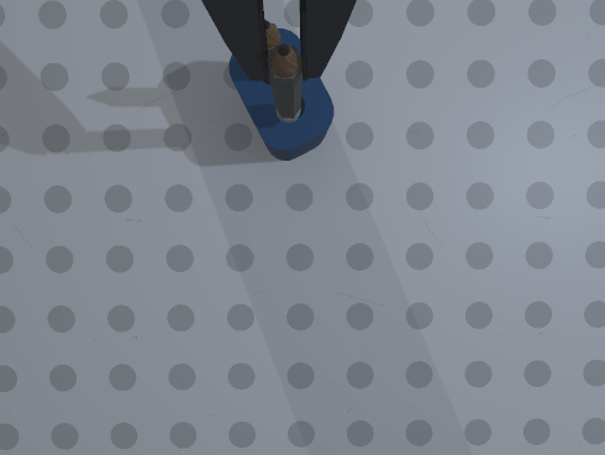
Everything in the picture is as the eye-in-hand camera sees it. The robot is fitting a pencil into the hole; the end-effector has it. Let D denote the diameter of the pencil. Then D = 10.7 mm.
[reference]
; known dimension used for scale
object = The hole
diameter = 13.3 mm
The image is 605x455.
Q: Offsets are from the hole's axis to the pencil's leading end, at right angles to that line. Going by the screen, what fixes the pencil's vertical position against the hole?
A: Bring it higher

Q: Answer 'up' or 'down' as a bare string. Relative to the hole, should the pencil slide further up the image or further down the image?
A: up

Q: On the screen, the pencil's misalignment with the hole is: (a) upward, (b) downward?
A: (b) downward

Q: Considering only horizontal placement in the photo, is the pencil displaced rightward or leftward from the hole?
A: It's displaced leftward.
